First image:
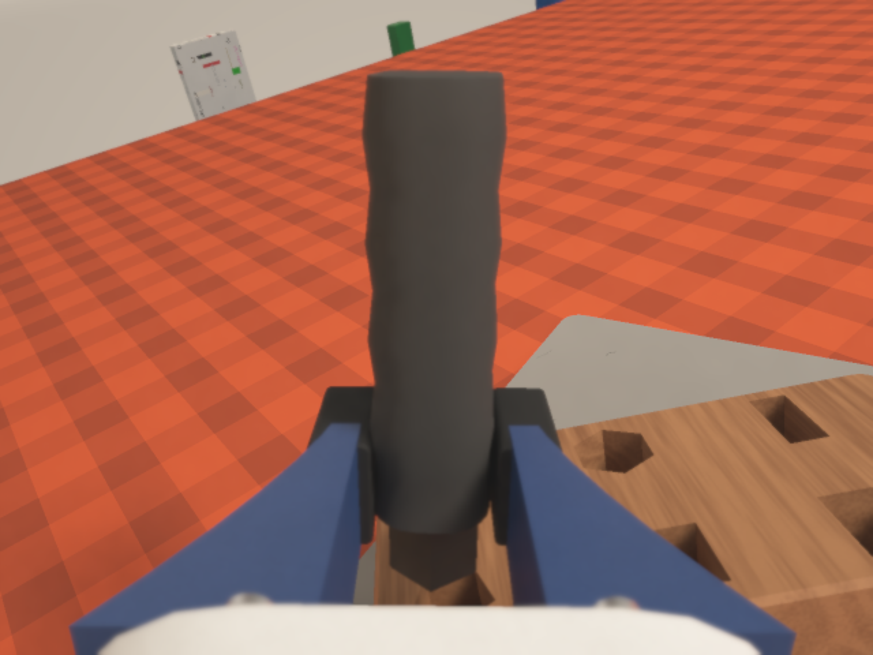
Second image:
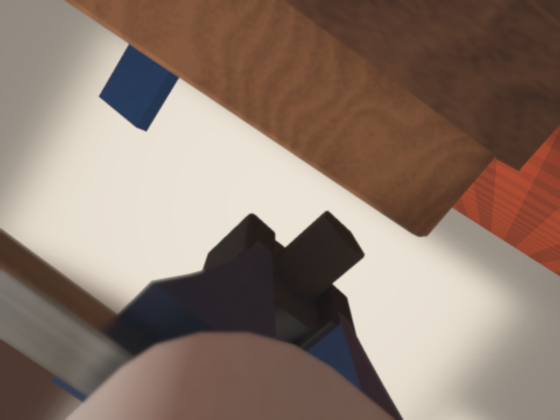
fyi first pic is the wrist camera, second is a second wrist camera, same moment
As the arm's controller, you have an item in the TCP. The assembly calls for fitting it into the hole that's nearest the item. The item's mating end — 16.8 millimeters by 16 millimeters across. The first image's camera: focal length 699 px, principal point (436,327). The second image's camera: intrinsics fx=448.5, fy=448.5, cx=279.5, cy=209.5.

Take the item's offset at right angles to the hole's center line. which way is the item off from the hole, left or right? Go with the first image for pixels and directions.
left
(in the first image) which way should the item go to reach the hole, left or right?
right
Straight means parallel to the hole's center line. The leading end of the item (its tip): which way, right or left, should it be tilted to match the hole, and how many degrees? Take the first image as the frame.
Right, 11°
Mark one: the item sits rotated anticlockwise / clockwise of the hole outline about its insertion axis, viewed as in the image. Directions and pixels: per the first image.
clockwise
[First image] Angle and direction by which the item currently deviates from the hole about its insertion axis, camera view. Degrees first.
7° clockwise
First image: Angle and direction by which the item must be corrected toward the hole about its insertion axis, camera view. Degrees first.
7° counterclockwise
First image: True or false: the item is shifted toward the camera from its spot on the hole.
True
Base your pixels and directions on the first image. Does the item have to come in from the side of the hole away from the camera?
No
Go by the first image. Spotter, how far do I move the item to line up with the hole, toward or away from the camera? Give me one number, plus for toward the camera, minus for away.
-2 mm
